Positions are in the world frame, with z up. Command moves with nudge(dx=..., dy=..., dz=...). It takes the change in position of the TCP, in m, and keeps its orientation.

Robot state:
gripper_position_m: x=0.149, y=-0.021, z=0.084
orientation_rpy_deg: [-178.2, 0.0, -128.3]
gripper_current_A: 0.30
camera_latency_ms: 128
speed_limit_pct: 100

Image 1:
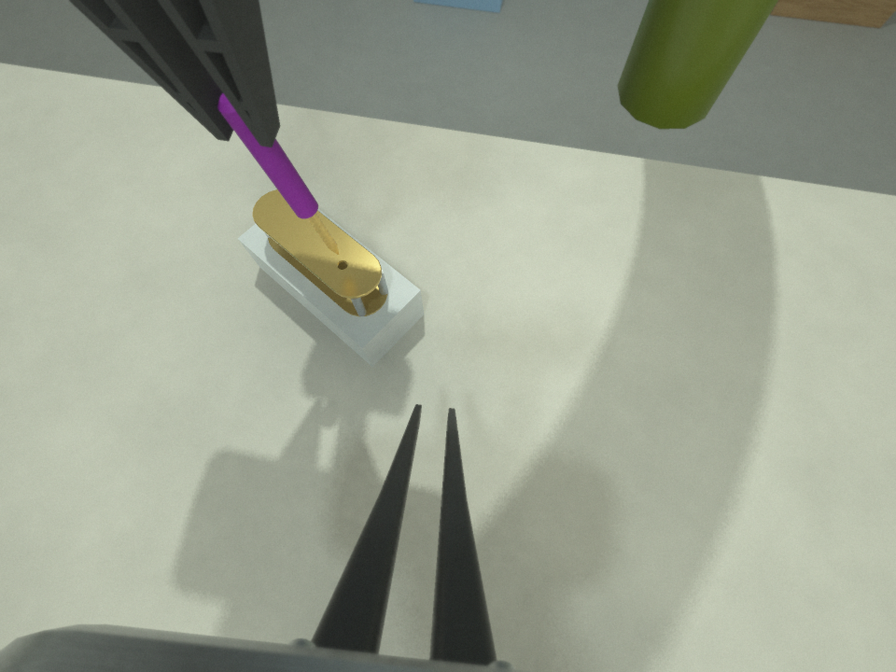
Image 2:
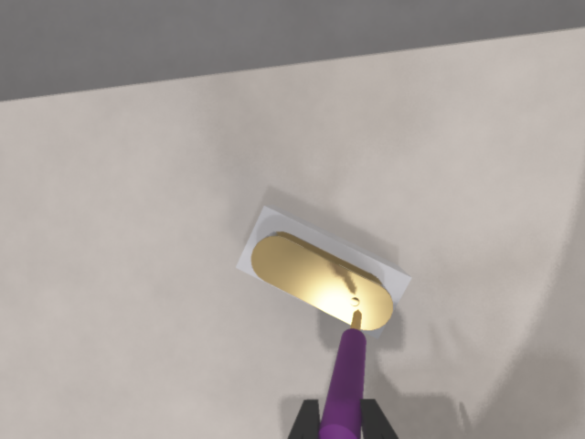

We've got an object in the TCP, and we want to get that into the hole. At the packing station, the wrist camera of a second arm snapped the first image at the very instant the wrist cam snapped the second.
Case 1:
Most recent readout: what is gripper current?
0.30 A
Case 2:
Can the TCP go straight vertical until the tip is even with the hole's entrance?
nudge(dx=0.000, dy=0.000, dz=-0.011)
